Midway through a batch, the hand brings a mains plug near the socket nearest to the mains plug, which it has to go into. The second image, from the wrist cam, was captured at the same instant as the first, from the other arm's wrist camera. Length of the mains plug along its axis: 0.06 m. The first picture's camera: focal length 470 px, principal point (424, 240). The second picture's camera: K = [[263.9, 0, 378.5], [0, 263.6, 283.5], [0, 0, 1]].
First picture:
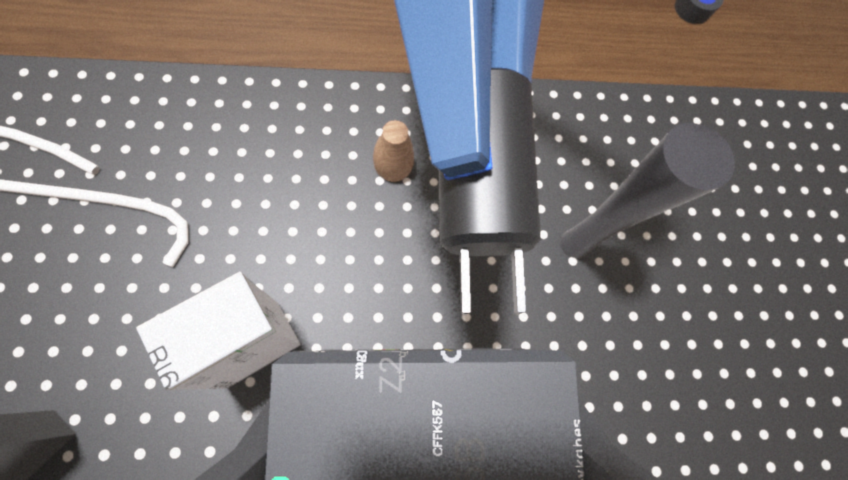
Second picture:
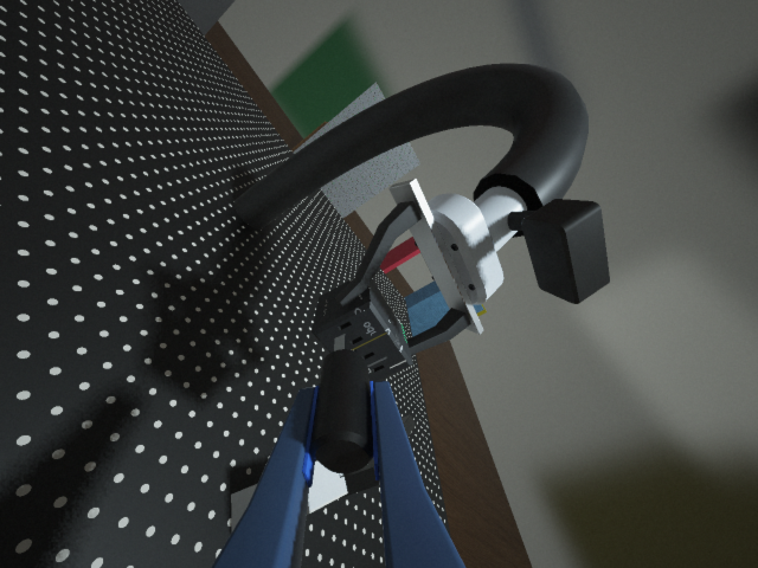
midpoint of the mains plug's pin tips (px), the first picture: (492, 314)
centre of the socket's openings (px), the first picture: (494, 349)
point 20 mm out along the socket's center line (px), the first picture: (491, 262)
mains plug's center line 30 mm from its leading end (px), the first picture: (488, 193)
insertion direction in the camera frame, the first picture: [0.01, 0.98, -0.21]
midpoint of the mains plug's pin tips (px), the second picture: (346, 344)
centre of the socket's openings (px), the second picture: (350, 333)
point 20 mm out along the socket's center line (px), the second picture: (350, 358)
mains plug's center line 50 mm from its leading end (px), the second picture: (343, 430)
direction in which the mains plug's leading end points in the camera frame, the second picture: [-0.09, -0.47, 0.88]
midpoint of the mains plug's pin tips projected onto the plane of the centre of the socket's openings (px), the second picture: (346, 335)
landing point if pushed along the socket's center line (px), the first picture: (494, 349)
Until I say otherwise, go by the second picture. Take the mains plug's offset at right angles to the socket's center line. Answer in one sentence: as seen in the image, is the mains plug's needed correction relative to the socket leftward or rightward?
Its needed correction is rightward.
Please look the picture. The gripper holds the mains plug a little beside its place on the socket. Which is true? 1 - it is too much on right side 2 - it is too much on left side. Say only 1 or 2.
2
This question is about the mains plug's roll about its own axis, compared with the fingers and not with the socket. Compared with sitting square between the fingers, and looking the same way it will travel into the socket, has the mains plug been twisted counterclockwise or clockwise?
counterclockwise
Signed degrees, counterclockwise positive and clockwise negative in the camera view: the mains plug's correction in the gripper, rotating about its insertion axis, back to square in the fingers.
-24.6°
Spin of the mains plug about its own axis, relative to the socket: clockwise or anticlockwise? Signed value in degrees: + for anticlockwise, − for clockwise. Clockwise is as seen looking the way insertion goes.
-1.9
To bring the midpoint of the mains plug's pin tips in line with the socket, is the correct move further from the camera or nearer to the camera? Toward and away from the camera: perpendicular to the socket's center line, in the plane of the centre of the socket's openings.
nearer
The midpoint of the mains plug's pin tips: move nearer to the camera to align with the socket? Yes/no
yes
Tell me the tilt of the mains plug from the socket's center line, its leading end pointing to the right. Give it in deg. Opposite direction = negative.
0.0
